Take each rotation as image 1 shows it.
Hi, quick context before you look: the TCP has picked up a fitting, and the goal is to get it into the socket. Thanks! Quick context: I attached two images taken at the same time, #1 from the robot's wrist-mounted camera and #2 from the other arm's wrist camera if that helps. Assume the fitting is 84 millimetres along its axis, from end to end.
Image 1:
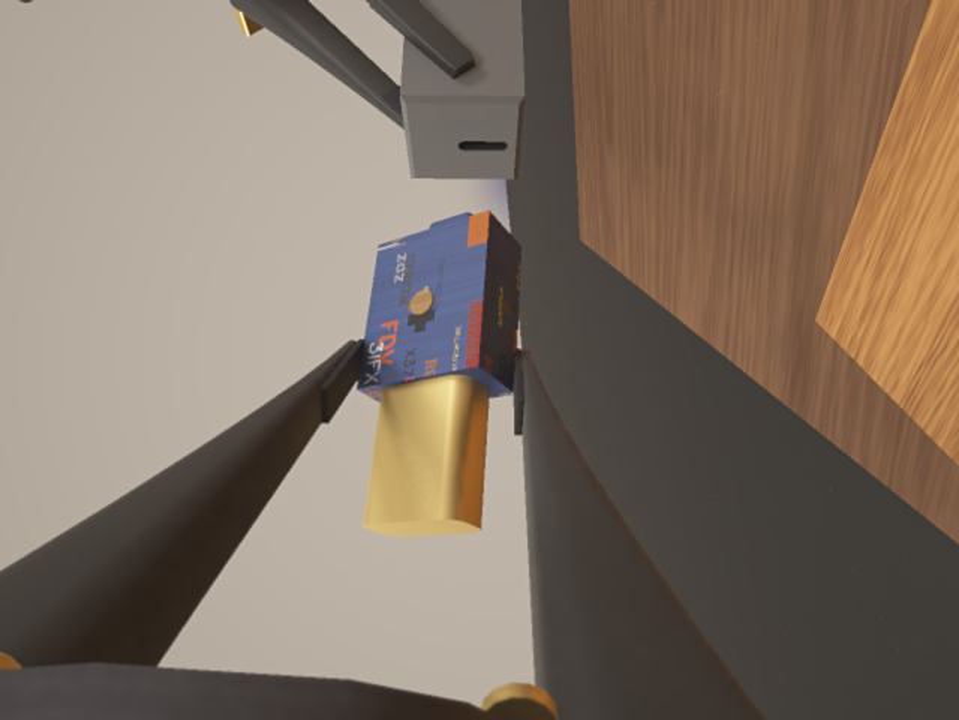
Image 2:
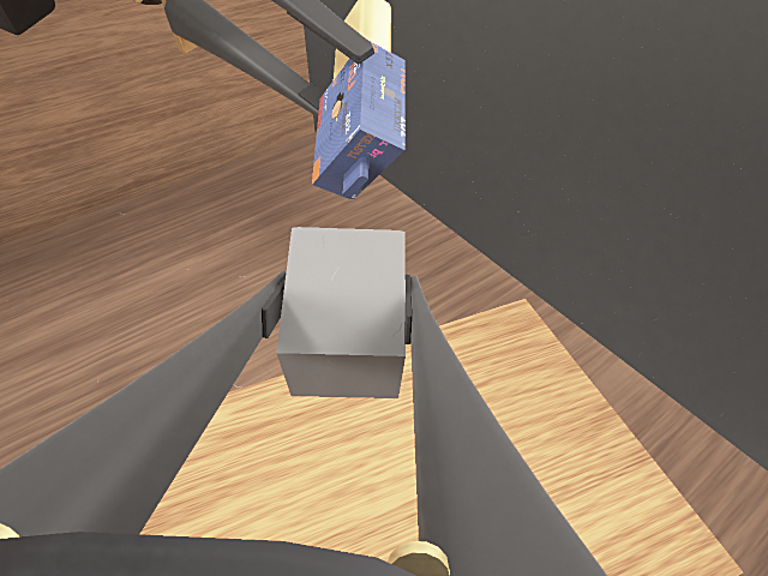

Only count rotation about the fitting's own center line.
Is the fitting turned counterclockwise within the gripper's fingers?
Yes
